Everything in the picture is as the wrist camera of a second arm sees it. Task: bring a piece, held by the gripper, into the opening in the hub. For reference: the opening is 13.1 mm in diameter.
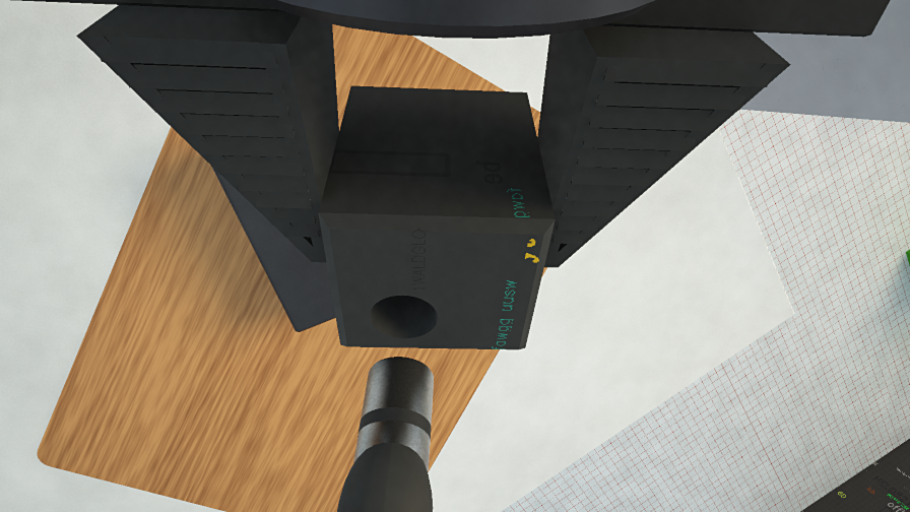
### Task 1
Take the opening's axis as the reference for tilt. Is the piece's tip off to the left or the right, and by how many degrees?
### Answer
The right, 2°
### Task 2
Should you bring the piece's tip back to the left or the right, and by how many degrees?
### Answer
The left, 2°
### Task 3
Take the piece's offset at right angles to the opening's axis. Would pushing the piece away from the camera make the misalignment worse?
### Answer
Yes
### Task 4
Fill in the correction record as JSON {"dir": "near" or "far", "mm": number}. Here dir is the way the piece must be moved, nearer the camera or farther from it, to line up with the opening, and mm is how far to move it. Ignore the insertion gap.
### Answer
{"dir": "near", "mm": 5}
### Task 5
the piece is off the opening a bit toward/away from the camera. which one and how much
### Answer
away, 5 mm
